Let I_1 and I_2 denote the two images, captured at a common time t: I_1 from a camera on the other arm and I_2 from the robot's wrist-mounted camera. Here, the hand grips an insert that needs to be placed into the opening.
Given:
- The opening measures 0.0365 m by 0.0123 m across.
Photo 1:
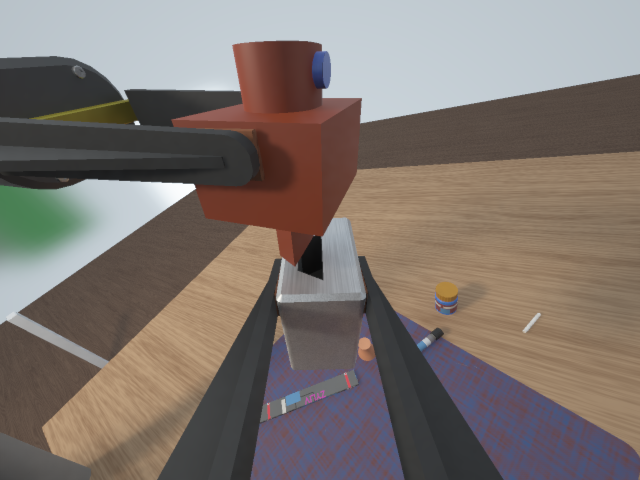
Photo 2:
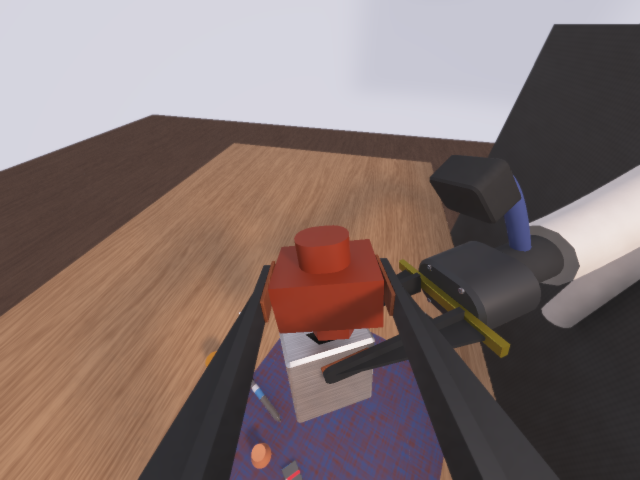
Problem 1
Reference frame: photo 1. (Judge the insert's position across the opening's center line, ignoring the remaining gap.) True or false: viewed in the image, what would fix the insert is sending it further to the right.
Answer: True
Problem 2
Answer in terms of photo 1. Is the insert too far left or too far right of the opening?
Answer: left
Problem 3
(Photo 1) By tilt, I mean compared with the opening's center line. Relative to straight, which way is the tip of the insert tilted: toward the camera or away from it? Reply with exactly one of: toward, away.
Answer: toward
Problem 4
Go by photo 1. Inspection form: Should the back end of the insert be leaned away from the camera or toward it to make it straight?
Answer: The back end should be leaned 3° toward the camera.
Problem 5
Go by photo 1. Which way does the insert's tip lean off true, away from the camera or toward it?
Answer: Toward
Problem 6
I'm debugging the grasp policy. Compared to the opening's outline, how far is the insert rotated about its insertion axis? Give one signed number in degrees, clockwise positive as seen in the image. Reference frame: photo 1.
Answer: 19°
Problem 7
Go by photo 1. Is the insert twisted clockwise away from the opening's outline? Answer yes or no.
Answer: Yes
